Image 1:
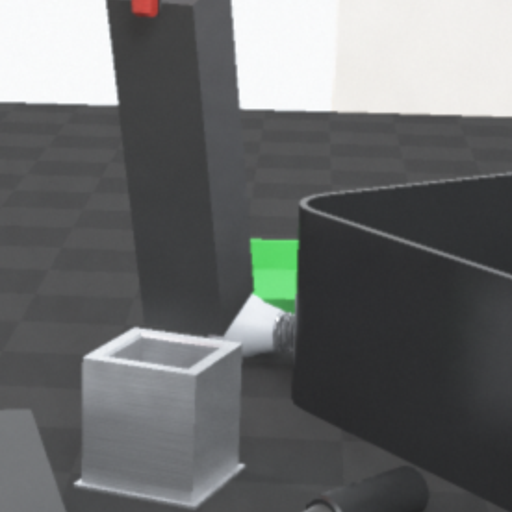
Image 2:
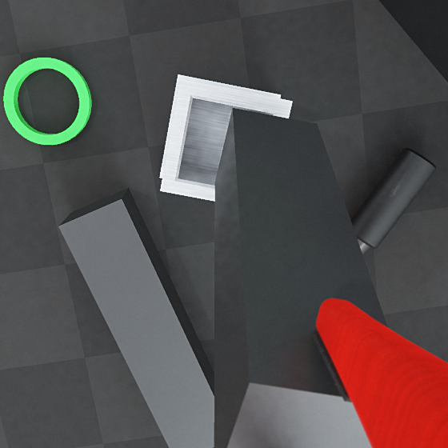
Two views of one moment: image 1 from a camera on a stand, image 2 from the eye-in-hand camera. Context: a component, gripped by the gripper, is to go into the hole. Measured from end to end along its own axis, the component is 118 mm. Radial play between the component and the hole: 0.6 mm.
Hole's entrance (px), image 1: [163, 350]
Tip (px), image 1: [199, 306]
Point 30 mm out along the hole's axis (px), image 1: [165, 264]
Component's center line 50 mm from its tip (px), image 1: [187, 177]
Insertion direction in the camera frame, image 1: [-0.01, 0.96, 0.27]
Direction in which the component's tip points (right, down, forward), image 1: [0.11, 0.82, 0.56]
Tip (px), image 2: [264, 154]
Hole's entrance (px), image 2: [225, 146]
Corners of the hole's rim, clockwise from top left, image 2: [192, 98], [273, 113], [256, 193], [177, 179]
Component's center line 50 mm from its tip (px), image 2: [276, 236]
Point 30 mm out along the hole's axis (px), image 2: [230, 156]
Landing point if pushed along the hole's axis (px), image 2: [258, 149]
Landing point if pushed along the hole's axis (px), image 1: [198, 354]

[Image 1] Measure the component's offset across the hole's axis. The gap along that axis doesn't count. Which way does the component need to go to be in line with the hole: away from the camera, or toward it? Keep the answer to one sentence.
It needs to go away from the camera.

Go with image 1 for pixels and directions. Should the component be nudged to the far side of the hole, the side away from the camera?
Yes

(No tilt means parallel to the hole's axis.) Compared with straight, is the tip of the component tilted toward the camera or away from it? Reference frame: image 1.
The tip is tilted 18.9° away from the camera.

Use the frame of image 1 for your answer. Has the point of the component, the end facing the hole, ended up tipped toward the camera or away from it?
Away from it

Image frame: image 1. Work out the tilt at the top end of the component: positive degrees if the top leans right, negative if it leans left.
-6.2°

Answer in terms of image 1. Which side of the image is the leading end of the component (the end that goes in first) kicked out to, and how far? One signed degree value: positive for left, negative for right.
-6.2°

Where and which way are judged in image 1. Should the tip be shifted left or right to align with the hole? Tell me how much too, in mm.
Left, 11.7 mm

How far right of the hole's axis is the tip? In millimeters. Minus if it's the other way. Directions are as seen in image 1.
11.7
